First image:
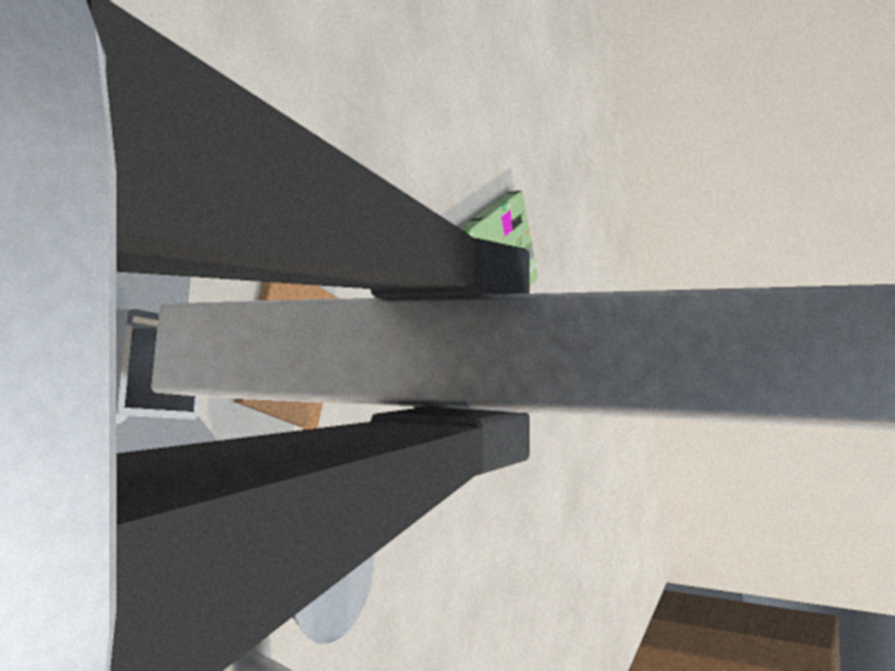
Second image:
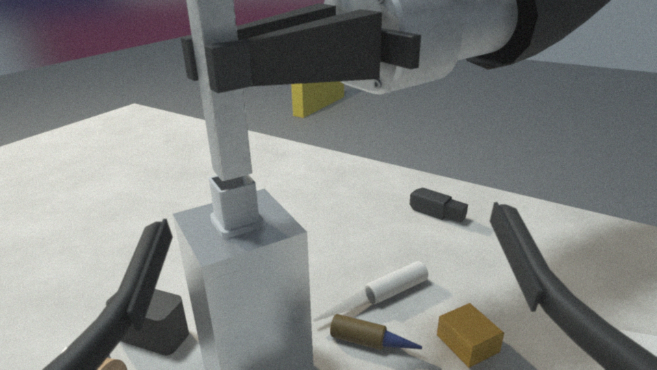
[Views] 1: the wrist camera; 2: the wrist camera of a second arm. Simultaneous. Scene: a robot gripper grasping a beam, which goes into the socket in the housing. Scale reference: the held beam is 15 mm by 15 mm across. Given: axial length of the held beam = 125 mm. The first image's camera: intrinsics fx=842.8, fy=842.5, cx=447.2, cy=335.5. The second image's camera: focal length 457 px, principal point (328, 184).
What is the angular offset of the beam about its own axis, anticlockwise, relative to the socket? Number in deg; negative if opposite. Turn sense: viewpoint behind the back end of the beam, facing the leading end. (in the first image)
0

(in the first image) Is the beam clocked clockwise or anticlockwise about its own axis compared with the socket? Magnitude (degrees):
0°

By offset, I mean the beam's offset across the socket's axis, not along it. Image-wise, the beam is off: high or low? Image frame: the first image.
High

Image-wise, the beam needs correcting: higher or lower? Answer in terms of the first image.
Lower

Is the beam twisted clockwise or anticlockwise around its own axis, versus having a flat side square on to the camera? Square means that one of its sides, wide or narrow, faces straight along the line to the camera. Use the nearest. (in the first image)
clockwise

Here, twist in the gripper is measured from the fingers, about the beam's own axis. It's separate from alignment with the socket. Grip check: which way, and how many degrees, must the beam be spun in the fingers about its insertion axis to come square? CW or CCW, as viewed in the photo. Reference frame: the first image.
CCW 7°

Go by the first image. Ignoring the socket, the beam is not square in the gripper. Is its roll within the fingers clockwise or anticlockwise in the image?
Clockwise
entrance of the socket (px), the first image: (164, 366)
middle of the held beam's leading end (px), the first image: (189, 351)
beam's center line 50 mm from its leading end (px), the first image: (439, 355)
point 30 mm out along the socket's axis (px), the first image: (297, 369)
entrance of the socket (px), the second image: (231, 180)
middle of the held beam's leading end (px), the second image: (232, 171)
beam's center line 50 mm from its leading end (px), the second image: (218, 64)
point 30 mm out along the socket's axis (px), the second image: (224, 121)
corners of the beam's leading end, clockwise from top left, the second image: (212, 169), (241, 161), (253, 173), (222, 181)
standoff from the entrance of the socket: 5.9 mm
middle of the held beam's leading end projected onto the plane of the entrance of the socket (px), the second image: (233, 182)
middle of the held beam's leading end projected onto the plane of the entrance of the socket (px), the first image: (165, 351)
